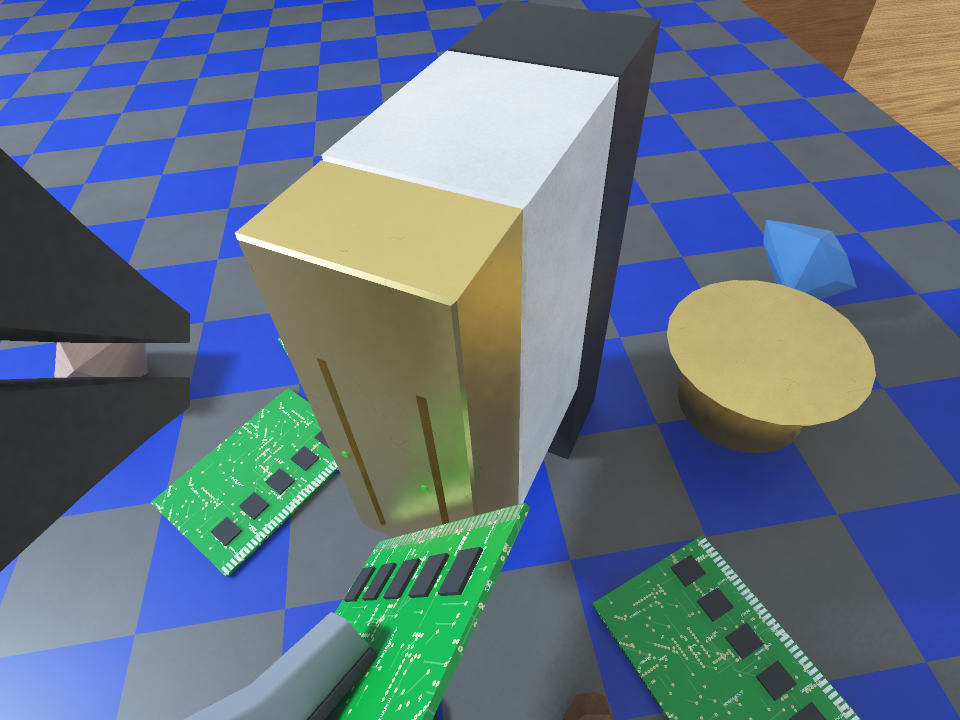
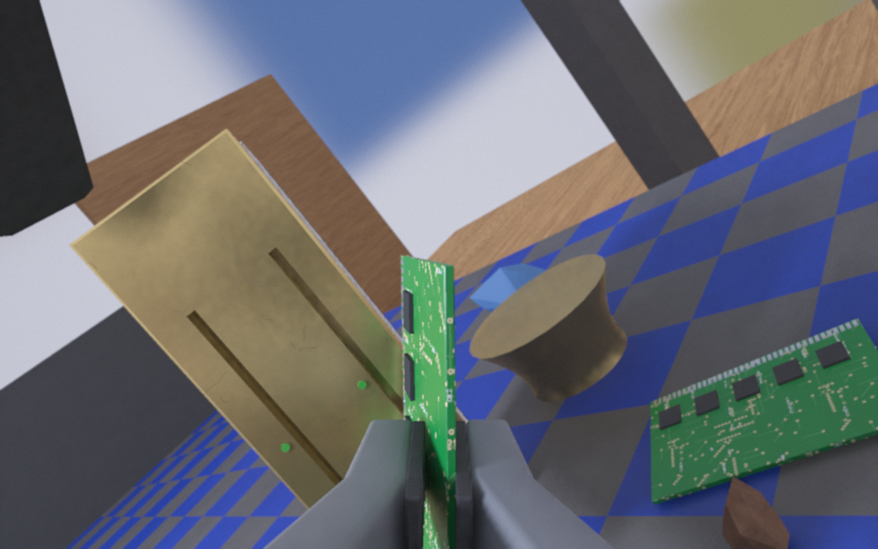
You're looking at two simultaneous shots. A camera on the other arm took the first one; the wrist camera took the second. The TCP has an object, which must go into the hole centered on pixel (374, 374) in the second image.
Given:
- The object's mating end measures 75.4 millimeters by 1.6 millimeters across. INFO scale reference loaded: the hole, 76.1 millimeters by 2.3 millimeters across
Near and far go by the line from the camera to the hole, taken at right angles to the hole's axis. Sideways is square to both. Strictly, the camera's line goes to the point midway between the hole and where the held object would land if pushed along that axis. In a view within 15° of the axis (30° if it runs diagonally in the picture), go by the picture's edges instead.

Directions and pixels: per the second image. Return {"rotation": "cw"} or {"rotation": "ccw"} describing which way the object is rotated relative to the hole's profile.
{"rotation": "cw"}

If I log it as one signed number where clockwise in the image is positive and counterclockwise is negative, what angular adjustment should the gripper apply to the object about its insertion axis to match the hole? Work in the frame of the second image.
-37°

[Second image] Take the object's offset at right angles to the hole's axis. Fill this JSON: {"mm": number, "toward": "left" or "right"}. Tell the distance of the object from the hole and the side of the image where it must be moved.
{"mm": 3.2, "toward": "left"}

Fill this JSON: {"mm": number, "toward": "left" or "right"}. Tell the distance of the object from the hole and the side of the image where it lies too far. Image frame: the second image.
{"mm": 3.2, "toward": "right"}

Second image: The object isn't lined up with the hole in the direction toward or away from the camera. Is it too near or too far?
Too far
